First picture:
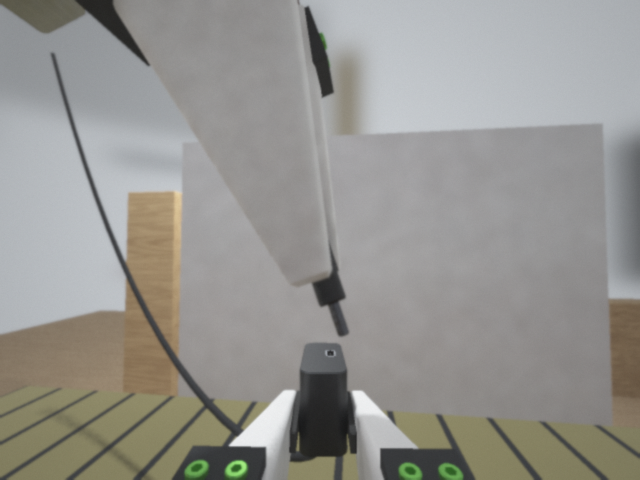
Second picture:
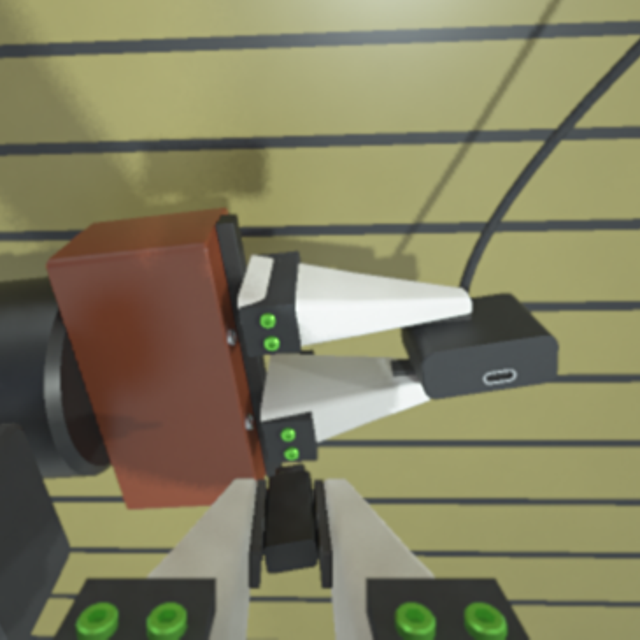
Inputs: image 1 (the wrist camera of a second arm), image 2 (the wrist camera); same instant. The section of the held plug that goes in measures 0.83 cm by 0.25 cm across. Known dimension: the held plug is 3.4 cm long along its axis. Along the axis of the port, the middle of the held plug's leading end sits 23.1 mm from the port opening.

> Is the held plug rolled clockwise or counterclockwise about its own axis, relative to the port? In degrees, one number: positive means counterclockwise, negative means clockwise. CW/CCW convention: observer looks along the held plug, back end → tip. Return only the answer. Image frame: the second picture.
1
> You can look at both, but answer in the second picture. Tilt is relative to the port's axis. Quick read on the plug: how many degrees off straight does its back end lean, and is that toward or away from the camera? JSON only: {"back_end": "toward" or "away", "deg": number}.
{"back_end": "toward", "deg": 19}
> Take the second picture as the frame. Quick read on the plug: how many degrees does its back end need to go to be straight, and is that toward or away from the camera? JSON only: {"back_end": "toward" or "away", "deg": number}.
{"back_end": "away", "deg": 19}
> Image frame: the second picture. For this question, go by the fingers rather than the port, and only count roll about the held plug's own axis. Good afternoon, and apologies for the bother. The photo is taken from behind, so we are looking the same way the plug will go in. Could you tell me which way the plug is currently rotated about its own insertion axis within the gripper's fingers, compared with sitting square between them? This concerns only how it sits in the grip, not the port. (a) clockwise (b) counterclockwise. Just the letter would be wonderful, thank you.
b
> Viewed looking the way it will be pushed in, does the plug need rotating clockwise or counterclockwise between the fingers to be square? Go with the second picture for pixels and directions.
clockwise
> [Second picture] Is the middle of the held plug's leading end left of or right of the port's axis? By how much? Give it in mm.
left, 65.0 mm
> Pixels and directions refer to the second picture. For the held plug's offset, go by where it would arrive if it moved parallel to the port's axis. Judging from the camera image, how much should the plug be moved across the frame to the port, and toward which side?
65.0 mm toward the right
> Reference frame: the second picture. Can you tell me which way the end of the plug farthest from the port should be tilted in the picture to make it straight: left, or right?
Left
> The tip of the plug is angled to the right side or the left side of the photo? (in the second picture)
It is angled to the left side.
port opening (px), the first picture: (330, 353)
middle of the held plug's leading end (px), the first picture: (342, 332)
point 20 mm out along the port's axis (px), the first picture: (330, 306)
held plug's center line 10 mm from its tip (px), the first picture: (327, 287)
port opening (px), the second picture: (499, 376)
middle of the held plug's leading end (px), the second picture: (290, 469)
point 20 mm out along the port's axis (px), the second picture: (531, 423)
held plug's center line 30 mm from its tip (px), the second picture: (290, 542)
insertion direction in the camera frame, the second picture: [-0.03, -0.33, 0.94]
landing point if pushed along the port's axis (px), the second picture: (287, 409)
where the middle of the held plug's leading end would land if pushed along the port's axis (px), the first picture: (343, 446)
